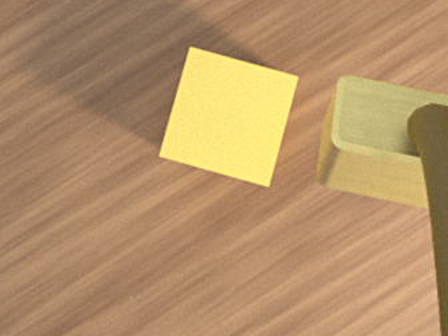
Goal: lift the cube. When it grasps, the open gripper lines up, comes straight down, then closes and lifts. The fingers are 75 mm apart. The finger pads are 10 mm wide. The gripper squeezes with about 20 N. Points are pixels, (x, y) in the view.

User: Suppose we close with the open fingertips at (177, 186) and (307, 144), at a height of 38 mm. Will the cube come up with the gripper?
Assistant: No
